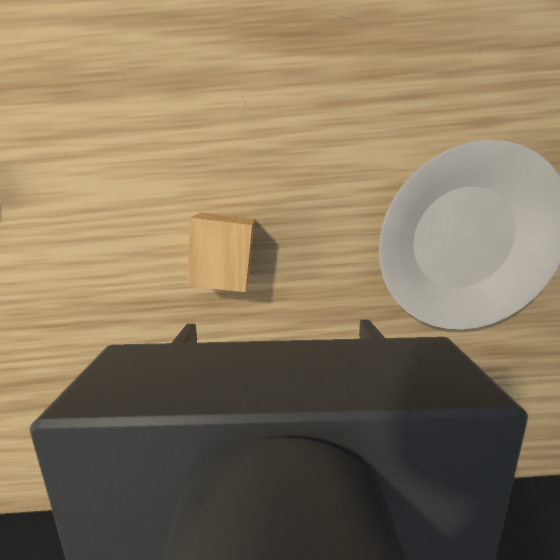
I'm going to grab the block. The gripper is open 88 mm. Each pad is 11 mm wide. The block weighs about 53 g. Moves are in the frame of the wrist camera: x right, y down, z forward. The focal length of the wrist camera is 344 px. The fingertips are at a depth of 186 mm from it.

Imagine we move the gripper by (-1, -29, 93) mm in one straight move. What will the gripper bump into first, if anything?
The block
